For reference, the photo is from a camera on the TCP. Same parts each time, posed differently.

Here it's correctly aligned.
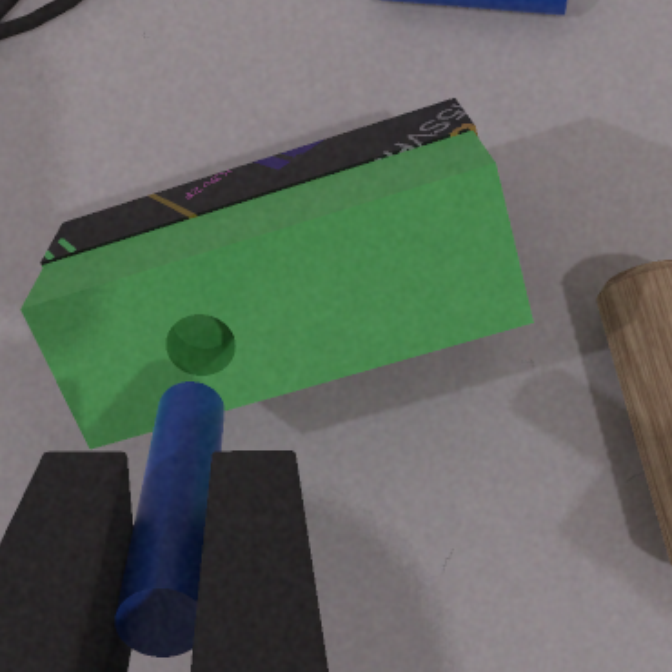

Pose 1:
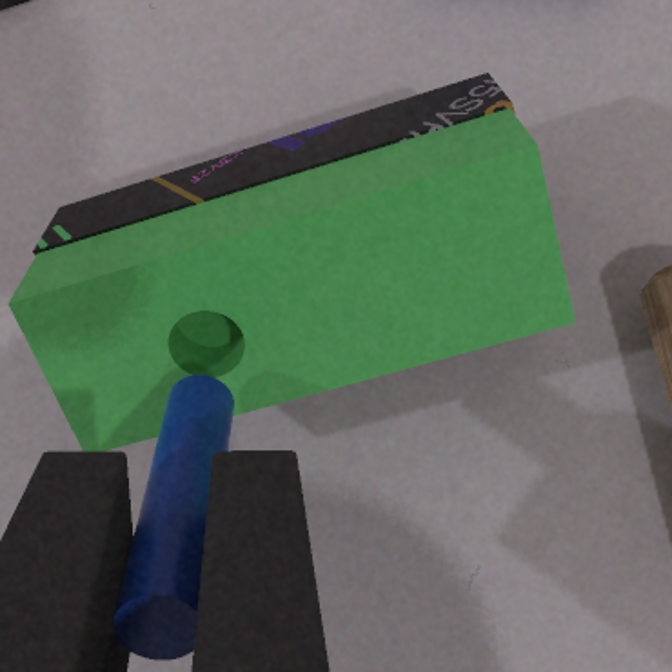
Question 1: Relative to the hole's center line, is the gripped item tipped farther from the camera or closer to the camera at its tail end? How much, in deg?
2° farther

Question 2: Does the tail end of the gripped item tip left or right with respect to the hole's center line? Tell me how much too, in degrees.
1° left

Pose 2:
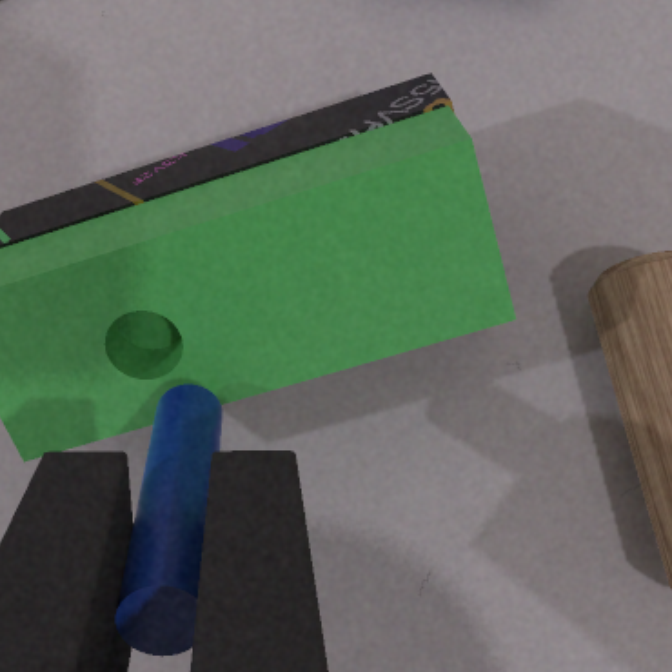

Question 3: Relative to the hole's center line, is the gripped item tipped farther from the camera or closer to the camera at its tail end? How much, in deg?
1° closer

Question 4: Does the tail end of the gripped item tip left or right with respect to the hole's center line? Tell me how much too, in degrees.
0°

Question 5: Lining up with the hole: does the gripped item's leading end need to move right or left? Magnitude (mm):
6.9 mm left

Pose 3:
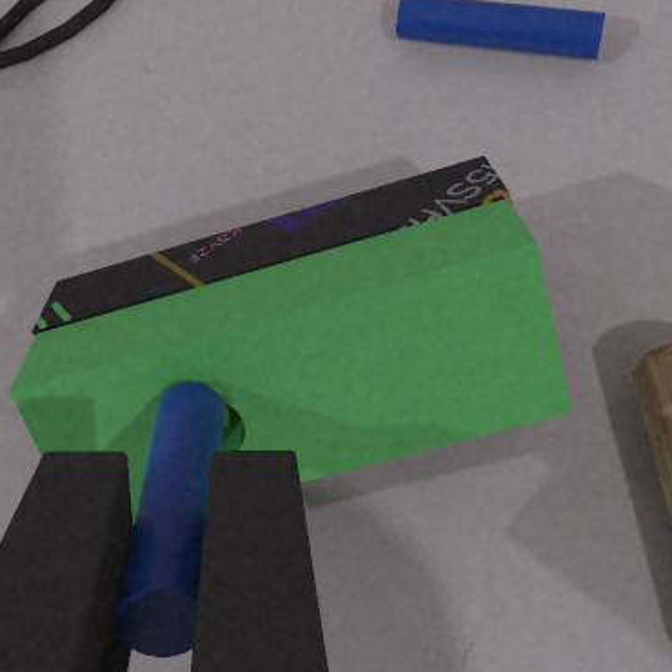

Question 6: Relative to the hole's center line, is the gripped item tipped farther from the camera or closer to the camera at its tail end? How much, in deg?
0°

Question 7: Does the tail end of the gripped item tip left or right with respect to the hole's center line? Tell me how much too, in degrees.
0°

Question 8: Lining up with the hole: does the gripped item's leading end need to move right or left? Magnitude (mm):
2.2 mm right

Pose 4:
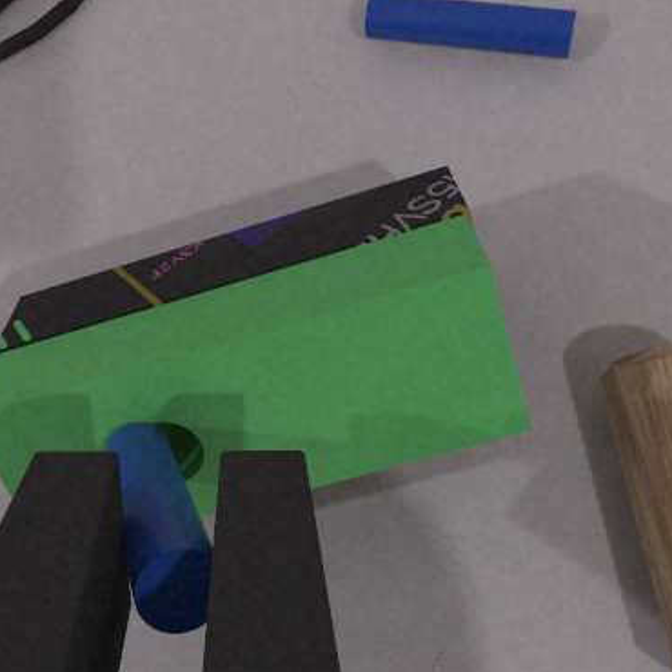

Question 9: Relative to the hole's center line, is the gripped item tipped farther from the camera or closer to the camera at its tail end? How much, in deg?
18° closer

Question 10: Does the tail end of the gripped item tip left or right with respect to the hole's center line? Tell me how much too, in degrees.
10° right

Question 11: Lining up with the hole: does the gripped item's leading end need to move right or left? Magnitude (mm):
3.4 mm right

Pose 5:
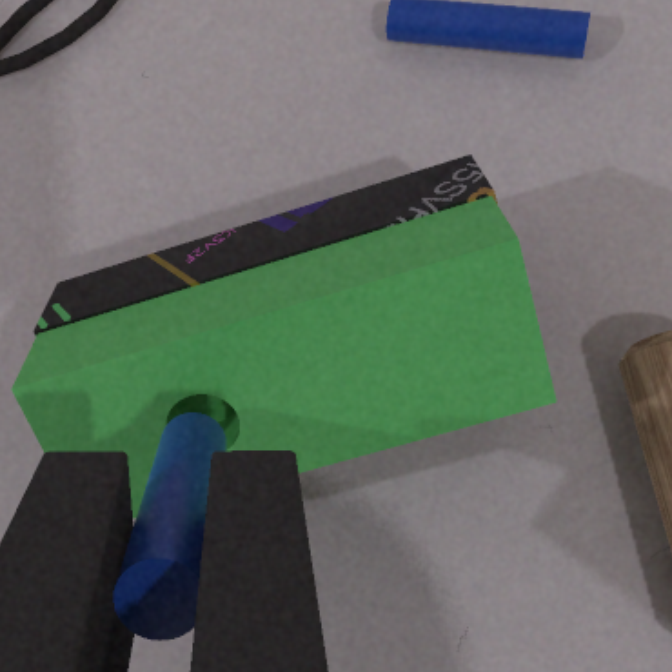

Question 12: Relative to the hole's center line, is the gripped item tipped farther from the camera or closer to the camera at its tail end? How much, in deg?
11° closer

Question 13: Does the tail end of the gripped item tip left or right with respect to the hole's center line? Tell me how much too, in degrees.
2° left

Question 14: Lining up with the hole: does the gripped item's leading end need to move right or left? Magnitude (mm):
0.9 mm right

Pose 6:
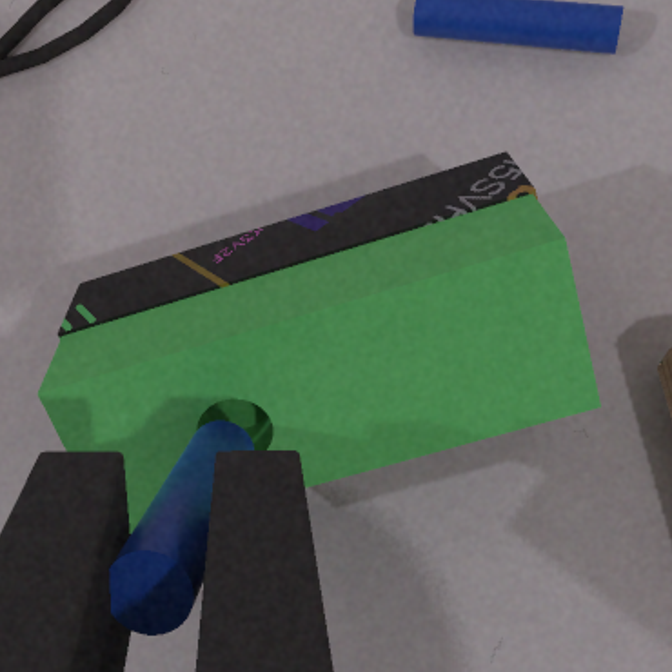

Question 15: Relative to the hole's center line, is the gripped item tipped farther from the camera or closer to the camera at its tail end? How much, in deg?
13° closer

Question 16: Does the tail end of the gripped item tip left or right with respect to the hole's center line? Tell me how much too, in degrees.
9° left

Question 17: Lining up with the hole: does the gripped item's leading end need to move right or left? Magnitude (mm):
1.4 mm right

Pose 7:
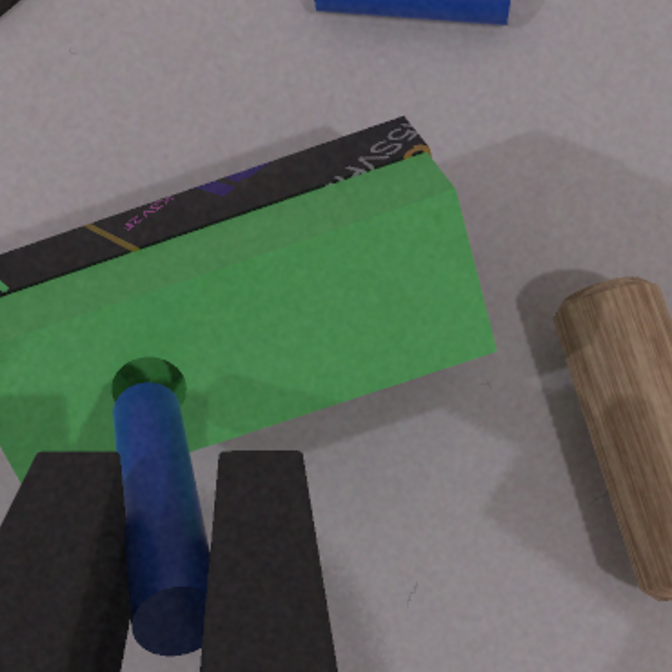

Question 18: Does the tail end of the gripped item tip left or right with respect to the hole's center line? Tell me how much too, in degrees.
6° right

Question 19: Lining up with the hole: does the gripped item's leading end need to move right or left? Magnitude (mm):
0.1 mm right
